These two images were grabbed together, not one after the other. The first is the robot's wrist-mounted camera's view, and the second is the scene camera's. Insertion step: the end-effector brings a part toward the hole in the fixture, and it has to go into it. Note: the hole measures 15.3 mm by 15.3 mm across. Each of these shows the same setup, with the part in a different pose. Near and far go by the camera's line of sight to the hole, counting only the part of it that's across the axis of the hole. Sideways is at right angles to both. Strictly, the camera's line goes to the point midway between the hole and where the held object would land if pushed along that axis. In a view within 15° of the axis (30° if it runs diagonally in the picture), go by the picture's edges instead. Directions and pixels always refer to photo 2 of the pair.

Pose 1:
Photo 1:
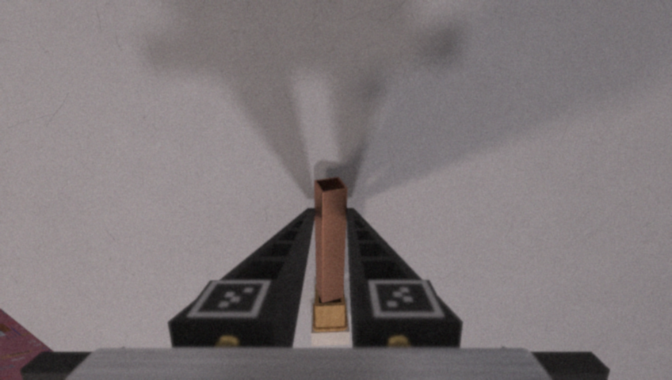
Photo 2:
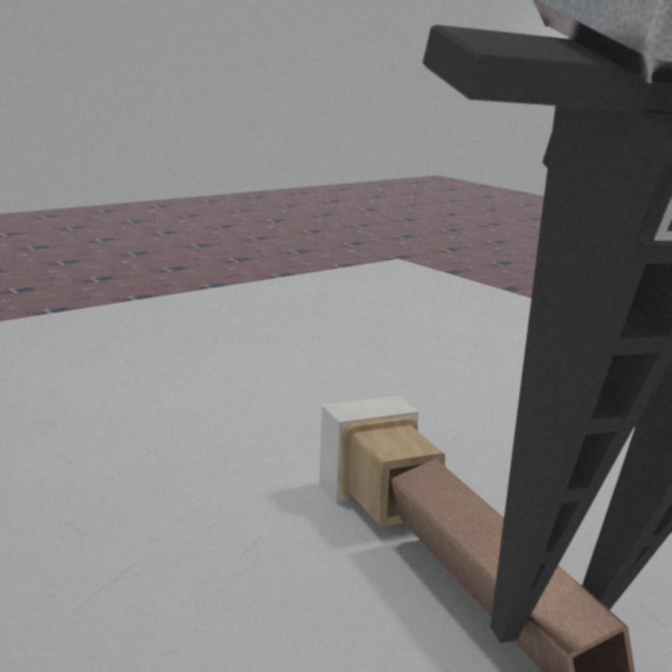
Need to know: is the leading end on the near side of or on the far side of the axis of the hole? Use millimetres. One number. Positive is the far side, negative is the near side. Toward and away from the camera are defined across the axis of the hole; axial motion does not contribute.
-1.1
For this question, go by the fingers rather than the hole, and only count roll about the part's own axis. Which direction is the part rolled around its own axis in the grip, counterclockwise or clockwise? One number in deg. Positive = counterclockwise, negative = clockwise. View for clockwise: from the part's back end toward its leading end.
20
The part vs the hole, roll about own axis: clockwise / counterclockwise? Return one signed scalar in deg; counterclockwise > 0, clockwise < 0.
17
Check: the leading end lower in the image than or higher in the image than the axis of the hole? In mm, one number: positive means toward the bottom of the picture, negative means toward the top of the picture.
-1.3
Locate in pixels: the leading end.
(419, 490)

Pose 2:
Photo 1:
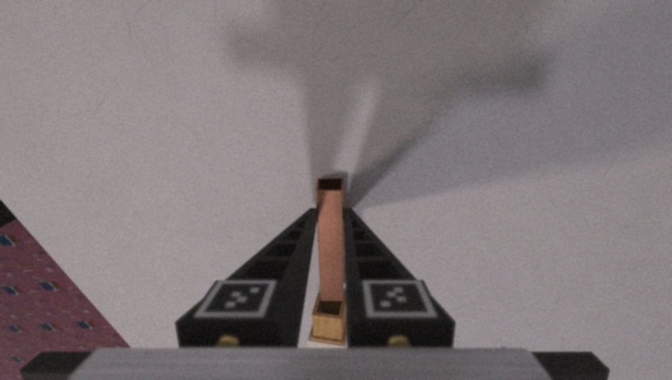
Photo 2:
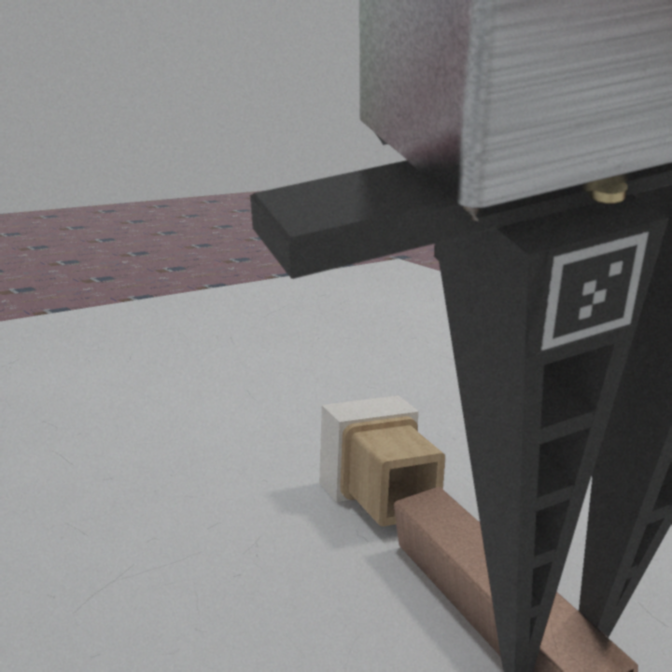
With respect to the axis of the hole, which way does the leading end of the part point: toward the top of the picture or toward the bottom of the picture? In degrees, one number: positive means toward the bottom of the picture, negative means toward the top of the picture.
0
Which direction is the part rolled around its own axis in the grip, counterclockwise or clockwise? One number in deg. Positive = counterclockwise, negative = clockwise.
0
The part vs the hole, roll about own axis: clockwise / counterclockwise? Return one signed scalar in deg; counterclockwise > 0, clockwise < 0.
10
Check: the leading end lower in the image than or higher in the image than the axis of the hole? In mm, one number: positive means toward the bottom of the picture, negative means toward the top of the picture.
3.9
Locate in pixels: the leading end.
(420, 516)

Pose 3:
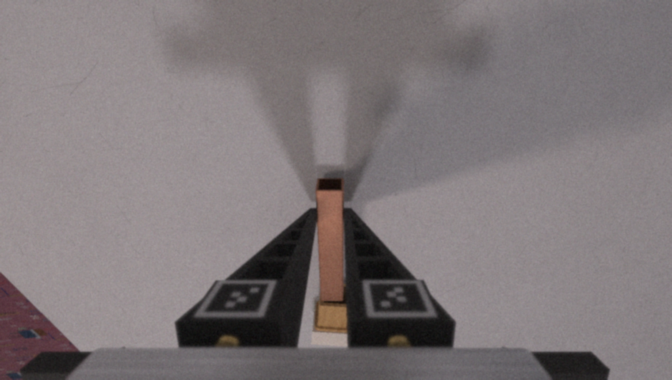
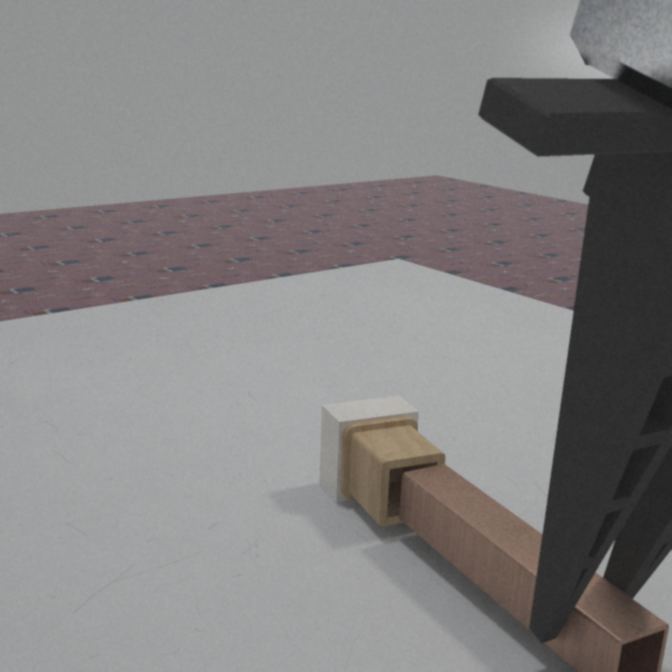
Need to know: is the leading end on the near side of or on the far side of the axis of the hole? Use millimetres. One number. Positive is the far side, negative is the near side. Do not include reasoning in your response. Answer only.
1.6
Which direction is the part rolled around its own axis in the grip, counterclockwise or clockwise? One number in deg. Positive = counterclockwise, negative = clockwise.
0
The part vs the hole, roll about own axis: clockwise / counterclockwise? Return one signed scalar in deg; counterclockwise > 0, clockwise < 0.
0
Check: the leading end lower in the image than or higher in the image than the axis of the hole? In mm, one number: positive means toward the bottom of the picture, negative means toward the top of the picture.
-1.6
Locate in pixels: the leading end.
(422, 491)

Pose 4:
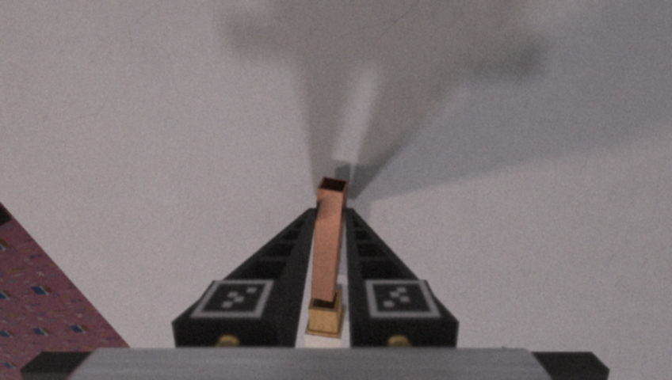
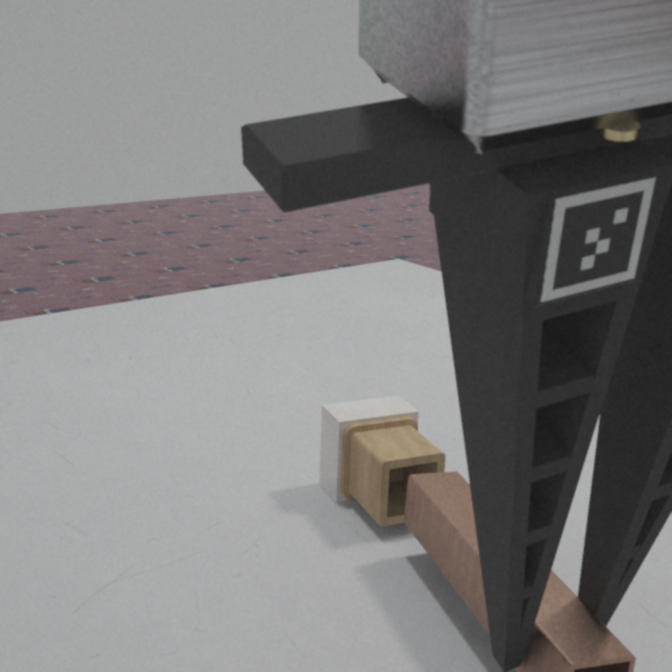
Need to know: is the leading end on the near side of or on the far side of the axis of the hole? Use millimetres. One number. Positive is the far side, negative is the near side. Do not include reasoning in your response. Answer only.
-2.2
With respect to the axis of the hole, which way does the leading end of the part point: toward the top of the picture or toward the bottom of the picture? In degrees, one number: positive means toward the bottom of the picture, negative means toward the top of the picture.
-4
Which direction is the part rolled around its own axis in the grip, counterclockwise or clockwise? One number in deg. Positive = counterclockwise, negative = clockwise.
-11
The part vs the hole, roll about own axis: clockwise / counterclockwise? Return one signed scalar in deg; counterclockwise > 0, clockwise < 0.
-2
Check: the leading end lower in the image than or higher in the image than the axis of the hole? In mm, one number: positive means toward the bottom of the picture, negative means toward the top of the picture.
-2.0
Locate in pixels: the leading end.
(431, 497)
